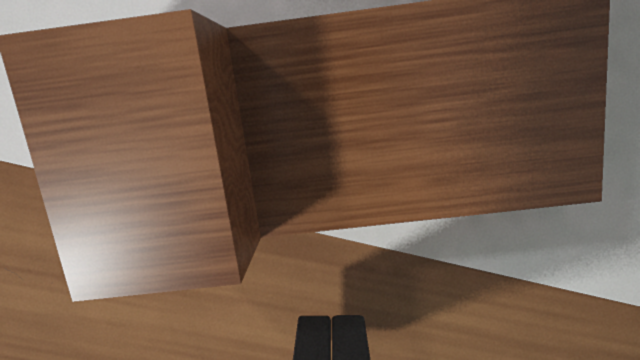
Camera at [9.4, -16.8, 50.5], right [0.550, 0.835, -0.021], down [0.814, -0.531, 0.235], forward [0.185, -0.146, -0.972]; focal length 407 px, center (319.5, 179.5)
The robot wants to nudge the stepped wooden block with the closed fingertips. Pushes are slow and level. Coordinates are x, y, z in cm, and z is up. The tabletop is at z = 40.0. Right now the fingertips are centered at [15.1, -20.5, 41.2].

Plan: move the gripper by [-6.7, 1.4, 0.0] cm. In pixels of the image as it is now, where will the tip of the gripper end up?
[221, 97]

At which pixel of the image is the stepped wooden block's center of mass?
[302, 130]

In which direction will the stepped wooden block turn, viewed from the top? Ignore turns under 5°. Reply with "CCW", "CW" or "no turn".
CW
